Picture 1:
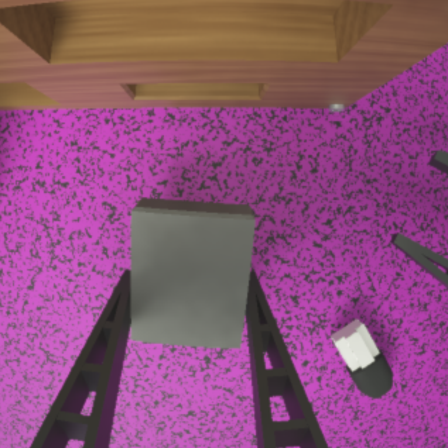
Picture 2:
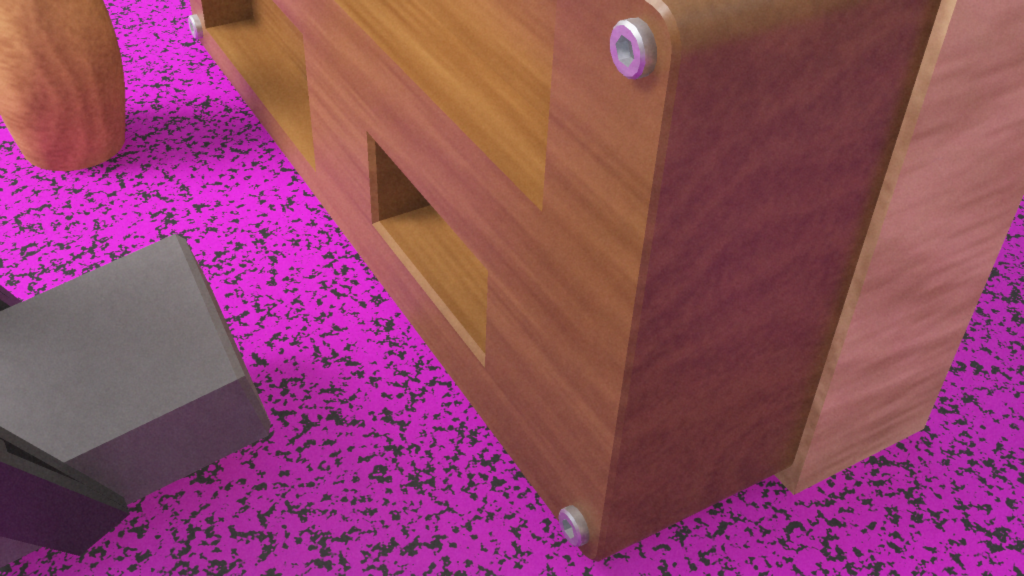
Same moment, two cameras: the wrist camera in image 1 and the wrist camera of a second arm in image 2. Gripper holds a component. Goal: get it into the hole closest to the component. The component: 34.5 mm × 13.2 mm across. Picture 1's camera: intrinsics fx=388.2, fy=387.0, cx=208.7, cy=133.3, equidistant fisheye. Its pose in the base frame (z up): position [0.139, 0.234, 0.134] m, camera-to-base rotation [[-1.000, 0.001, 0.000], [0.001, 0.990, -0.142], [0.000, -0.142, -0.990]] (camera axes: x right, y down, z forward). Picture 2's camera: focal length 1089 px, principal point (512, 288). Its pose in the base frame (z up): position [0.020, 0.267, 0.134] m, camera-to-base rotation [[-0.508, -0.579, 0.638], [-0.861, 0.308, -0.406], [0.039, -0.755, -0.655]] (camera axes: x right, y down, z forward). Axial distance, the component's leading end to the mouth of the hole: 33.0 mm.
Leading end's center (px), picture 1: (194, 206)
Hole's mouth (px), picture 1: (195, 92)
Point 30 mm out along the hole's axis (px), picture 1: (195, 196)
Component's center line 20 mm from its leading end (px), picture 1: (190, 268)
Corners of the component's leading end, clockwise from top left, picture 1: (142, 197), (248, 204), (251, 215), (135, 206)
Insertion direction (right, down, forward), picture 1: [0.00, -0.99, 0.14]
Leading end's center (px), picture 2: (226, 327)
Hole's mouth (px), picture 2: (423, 244)
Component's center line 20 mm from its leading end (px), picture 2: (99, 386)
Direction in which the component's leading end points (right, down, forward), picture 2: [0.88, -0.43, 0.20]
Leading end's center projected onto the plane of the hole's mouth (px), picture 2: (422, 261)
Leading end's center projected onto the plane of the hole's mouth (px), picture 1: (194, 95)
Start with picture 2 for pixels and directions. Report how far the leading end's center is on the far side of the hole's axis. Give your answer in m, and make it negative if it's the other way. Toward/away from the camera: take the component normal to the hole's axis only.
0.003
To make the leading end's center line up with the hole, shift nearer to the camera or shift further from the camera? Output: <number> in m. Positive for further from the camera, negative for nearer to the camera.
-0.003
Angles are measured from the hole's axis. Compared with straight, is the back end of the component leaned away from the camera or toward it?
Away from the camera
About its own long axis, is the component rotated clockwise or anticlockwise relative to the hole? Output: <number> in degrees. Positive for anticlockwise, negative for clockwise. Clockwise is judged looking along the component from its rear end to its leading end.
0
